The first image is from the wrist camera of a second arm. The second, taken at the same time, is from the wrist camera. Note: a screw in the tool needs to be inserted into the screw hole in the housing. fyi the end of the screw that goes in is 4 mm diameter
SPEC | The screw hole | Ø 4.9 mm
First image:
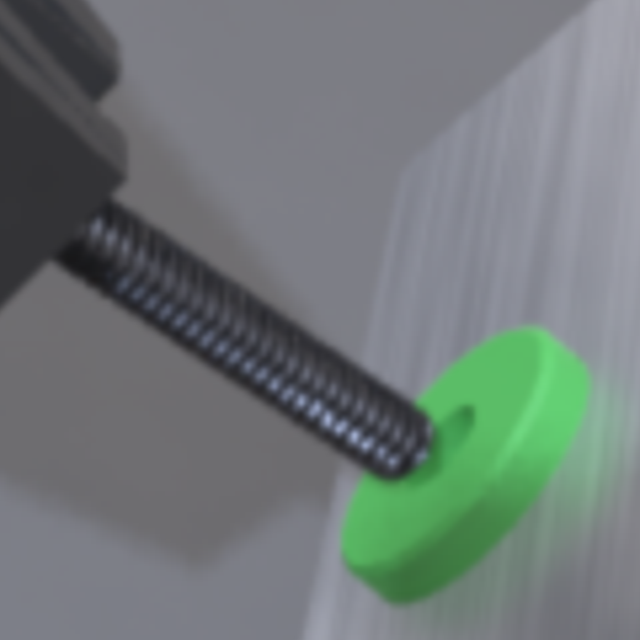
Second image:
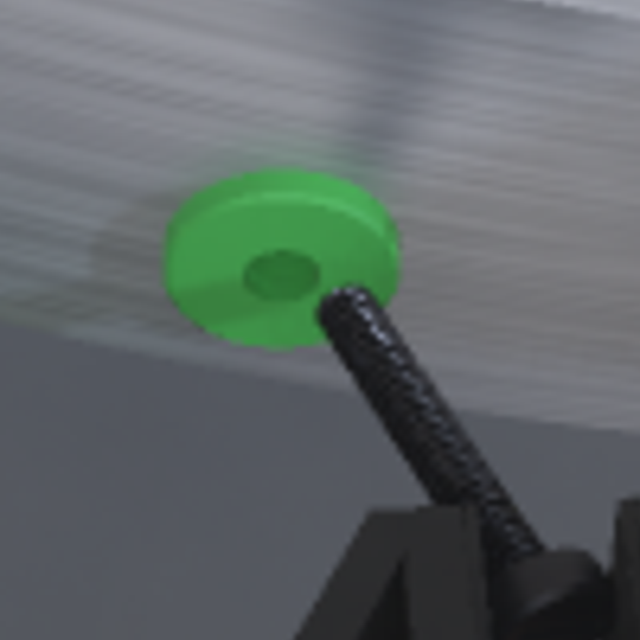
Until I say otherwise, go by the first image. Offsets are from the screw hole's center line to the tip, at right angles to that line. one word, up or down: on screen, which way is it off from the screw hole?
down
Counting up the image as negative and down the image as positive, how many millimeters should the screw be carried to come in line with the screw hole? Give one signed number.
-1.1 mm
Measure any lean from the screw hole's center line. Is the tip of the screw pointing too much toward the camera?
No
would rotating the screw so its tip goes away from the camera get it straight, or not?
no
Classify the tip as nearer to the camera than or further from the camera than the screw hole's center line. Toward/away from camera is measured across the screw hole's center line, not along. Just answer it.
nearer
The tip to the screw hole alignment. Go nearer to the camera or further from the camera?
further
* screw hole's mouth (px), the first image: (440, 446)
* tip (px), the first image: (404, 447)
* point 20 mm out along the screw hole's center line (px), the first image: (121, 187)
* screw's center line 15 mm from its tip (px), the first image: (184, 299)
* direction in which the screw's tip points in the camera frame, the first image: [0.71, 0.48, 0.52]
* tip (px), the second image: (343, 304)
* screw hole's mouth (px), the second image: (281, 276)
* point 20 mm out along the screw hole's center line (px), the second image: (284, 504)
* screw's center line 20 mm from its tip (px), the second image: (480, 513)
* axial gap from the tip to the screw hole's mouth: 2.6 mm
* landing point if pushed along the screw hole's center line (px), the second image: (342, 277)
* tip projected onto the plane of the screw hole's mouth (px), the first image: (445, 480)
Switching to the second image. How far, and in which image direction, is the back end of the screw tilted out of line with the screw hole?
20.4° to the right
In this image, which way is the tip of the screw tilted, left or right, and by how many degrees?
Left, 20.4 degrees
